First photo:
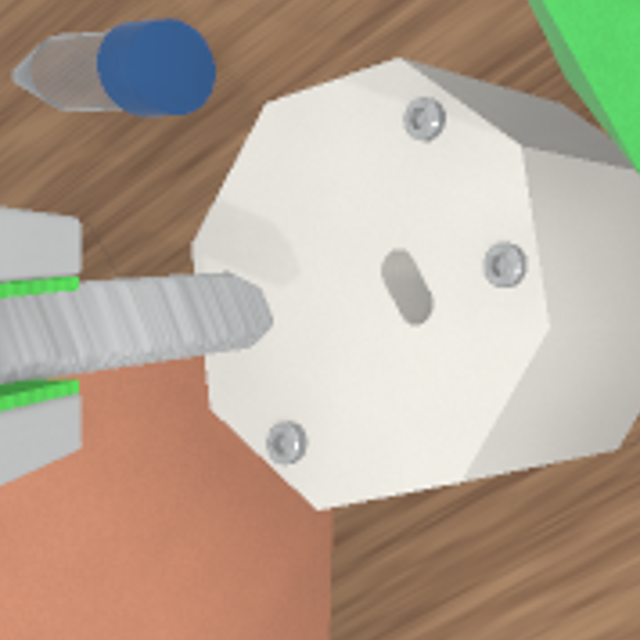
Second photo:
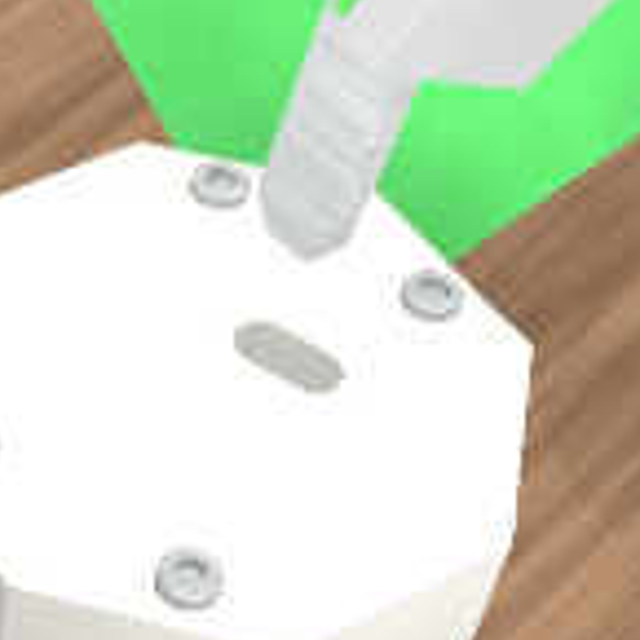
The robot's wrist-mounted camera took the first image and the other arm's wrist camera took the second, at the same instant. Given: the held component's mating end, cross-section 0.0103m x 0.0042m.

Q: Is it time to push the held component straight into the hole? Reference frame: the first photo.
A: Not yet. Tilt the held component's rear end 5° toward the top of the picture and 4° away from the viewer, pivoting on its leading end. Twist it 10° anticlockwise, as seen from its rear end. Move the held component 0.31 cm toward the top of the picture and 0.47 cm toward the viewer. Then guide it straight in.

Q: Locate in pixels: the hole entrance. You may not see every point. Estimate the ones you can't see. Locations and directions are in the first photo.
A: (407, 287)

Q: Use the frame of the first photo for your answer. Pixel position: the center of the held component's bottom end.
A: (260, 307)

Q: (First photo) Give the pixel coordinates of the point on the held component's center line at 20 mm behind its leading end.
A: (124, 322)

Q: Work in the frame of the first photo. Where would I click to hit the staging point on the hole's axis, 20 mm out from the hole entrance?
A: (298, 284)

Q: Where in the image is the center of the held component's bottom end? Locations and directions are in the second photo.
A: (292, 240)

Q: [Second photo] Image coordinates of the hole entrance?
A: (287, 356)

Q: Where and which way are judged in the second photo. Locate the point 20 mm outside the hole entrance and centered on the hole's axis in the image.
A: (322, 218)

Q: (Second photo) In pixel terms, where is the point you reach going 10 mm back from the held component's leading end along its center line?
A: (322, 167)

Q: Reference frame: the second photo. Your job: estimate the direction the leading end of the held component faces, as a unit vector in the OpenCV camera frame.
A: [-0.08, 0.62, 0.78]

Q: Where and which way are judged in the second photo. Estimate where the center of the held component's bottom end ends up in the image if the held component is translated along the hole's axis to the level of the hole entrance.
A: (257, 388)

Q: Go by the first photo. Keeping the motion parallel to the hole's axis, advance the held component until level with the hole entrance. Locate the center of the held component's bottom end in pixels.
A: (380, 308)
